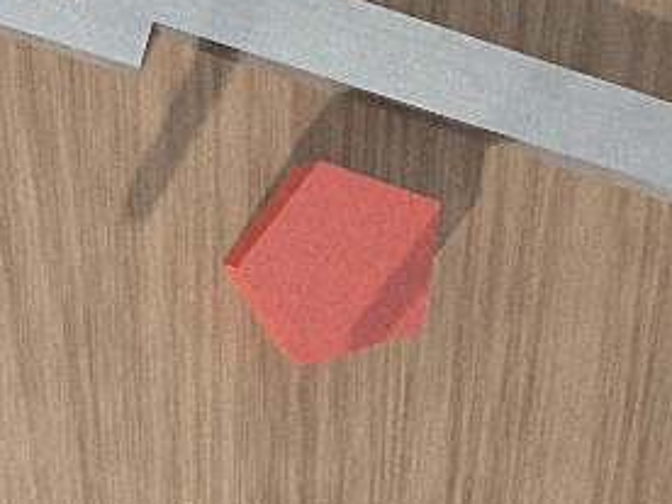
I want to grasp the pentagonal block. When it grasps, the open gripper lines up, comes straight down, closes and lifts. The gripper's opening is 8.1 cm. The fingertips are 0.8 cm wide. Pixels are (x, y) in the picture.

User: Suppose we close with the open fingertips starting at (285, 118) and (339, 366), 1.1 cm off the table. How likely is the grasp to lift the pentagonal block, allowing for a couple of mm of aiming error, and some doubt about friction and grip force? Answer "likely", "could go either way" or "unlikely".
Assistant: likely
